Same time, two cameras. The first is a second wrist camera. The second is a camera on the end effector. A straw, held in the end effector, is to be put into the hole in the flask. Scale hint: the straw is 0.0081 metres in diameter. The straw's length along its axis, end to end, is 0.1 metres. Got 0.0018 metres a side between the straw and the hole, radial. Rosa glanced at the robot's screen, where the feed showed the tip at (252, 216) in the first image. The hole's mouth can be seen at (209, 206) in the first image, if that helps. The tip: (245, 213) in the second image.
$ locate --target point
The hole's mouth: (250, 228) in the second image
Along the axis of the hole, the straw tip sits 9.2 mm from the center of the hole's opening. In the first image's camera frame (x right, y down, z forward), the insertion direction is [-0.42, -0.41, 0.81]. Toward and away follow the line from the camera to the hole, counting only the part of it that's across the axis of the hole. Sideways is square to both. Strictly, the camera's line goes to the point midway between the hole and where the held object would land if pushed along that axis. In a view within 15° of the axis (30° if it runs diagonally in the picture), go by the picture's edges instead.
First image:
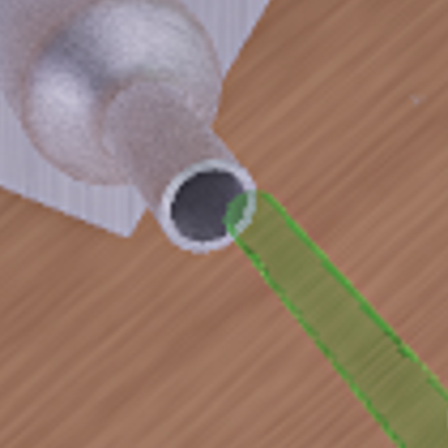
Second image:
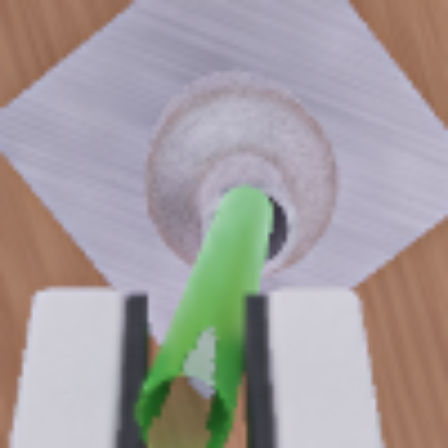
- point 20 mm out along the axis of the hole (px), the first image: (256, 269)
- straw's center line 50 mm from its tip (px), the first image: (392, 383)
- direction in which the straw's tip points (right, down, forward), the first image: [-0.39, -0.34, 0.86]
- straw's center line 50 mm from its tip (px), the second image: (223, 287)
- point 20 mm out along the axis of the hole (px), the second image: (254, 253)
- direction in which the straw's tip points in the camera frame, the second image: [0.08, -0.18, 0.98]
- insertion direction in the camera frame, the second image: [0.00, -0.17, 0.99]
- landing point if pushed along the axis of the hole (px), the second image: (243, 203)
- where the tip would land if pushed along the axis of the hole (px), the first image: (230, 189)
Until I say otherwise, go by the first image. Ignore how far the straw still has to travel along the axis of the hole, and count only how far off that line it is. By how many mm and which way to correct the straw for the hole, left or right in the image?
4 mm left
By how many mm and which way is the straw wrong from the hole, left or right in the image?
4 mm right
